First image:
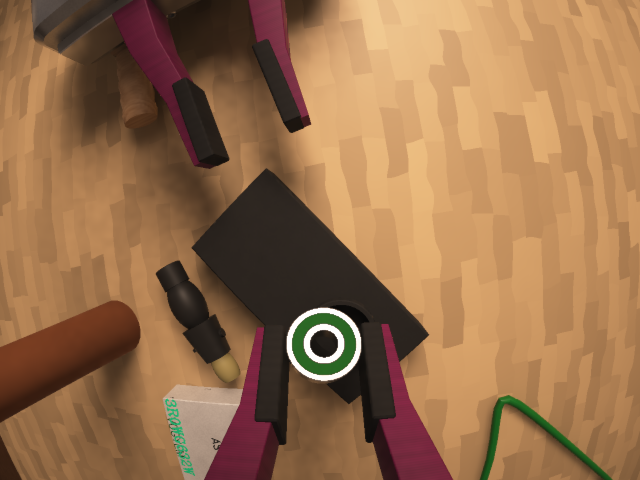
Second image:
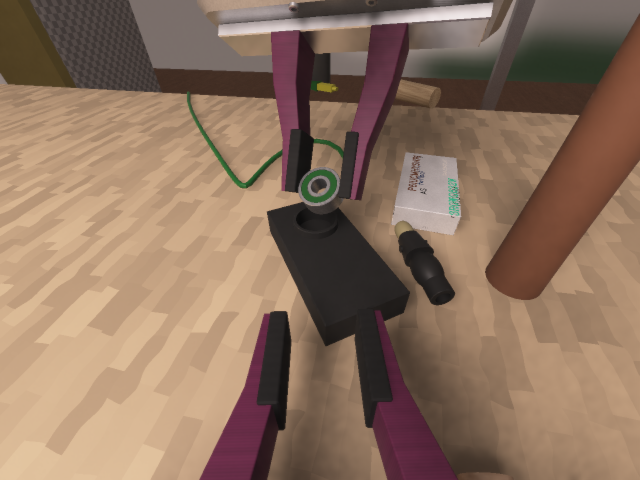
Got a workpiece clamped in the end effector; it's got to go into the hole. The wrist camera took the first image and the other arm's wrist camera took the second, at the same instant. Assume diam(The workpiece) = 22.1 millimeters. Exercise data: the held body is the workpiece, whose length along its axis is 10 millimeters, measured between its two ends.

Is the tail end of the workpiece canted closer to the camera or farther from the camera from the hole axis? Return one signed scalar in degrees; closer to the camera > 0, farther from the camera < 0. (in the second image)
27

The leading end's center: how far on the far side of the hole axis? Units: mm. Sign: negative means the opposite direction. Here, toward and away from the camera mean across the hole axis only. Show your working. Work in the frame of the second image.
The second image: leading end at [324, 195], hole at [315, 218]
The first image: leading end at [322, 349], hole at [340, 334]
Let g be the gap along the axis, d the offset away from the second image's camera, and s the offset to the right in the second image
s ≈ 5.0 mm
In the second image it looks 11.9 mm out along the axis: 0.79 g + 0.61 d - 0.01 s = 11.9
In the first image it looks 4.7 mm out along the axis: 0.32 g + 0.88 d + 0.35 s = 4.7
Solving: g = 17.4 mm, d = -3.0 mm
=> -3.0

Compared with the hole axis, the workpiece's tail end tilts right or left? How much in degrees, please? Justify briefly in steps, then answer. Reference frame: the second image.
Leading end at [324, 195]
10 mm back along its center line: [318, 185]
If it were straight, that would be at [323, 178]
The difference has a component of 5.6 px left
At about 2.0 px/mm, that's 5.6 / 2.0 = 2.8 mm
Its tail end leans asin(2.8 / 10) = 16° that way, so its leading end points right
=> left, 16 degrees
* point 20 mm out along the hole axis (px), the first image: [340, 355]
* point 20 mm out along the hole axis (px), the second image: [314, 188]
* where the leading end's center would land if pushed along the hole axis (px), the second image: [324, 221]
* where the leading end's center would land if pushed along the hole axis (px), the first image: [325, 332]

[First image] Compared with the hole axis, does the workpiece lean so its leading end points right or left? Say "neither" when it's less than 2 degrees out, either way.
left

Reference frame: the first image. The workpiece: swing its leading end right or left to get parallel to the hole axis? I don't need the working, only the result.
right
